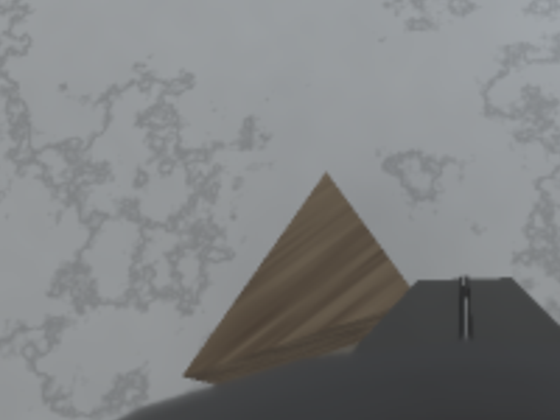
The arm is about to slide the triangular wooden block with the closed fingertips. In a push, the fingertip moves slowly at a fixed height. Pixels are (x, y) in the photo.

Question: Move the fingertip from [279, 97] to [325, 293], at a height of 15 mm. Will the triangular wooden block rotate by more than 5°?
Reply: Yes.
